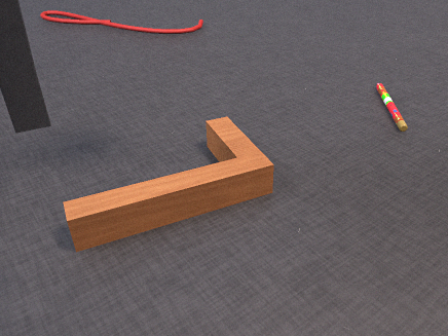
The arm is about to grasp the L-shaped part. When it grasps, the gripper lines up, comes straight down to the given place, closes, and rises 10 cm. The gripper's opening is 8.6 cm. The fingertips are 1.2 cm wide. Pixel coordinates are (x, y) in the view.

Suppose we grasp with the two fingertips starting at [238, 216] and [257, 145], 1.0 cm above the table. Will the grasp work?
No
